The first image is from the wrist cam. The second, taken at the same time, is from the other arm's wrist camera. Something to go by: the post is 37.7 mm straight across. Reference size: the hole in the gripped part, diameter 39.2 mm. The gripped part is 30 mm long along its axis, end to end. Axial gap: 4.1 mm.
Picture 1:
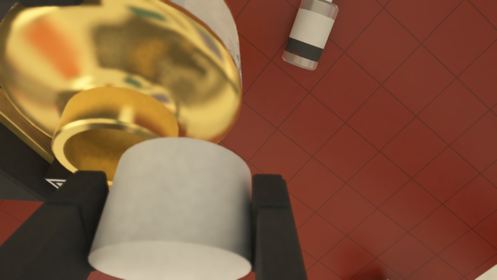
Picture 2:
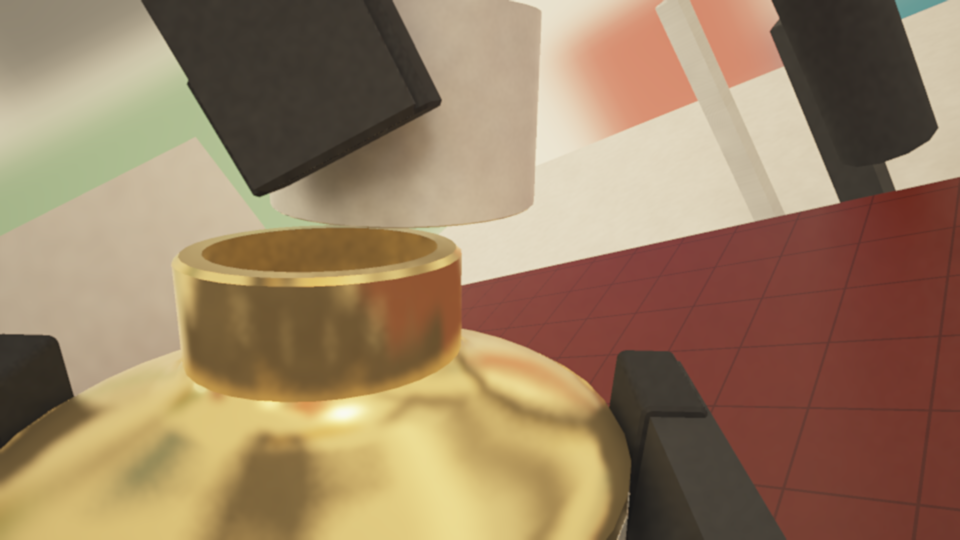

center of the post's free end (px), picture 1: [116, 158]
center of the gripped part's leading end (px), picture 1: [187, 176]
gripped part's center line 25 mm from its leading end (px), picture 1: [175, 250]
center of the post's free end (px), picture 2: [325, 245]
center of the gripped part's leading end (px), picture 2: [406, 198]
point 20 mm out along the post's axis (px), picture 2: [318, 95]
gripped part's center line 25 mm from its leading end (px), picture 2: [402, 44]
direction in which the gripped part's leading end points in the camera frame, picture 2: [-0.02, 0.95, 0.30]
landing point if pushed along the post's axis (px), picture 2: [406, 222]
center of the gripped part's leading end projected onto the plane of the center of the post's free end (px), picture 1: [187, 166]
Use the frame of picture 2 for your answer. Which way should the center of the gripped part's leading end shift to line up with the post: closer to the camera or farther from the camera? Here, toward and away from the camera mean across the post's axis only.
closer
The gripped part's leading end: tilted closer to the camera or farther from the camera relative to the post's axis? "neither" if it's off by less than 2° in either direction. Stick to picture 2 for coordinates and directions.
farther
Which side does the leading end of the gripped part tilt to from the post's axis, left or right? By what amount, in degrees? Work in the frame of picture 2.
right, 0.8°
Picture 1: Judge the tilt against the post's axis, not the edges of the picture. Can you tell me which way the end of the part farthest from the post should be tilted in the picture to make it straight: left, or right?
Right
